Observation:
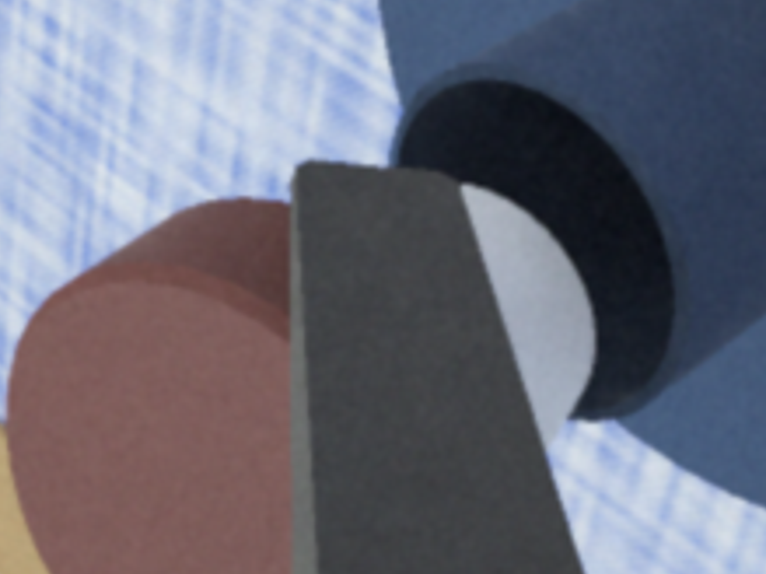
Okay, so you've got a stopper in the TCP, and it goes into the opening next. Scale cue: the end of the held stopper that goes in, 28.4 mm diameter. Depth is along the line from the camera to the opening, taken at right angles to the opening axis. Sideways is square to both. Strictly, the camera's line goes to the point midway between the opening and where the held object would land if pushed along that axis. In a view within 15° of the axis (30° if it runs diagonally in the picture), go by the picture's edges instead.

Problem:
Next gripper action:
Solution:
Swing the stopper's tail end 5.0 deg toward the top of the picture and 6.9 deg further from the camera, pivoting on its leading end. Shift the stopper 2 mm toward the top of the picture and 5 mm nearer to the camera. Then slide it straight in.
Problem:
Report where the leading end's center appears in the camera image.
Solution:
(476, 306)
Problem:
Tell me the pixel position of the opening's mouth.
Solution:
(527, 247)
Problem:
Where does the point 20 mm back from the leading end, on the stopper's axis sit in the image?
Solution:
(335, 426)
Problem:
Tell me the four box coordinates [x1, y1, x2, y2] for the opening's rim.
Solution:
[394, 79, 674, 411]
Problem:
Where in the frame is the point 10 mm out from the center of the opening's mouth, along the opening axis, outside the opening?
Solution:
(447, 298)
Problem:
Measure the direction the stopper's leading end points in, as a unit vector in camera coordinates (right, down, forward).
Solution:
[0.52, -0.34, 0.78]
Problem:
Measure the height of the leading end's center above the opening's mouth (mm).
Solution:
4
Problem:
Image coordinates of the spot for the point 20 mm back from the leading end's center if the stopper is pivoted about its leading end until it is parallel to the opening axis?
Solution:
(305, 417)
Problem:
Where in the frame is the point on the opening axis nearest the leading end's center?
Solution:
(496, 267)
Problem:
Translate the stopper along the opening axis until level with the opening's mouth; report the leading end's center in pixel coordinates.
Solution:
(507, 287)
